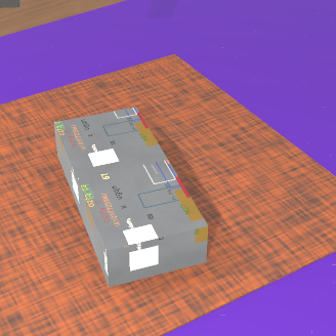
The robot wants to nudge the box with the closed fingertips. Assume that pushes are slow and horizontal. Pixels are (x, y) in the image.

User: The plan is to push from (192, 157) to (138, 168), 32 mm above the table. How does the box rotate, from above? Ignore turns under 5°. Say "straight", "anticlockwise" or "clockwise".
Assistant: straight
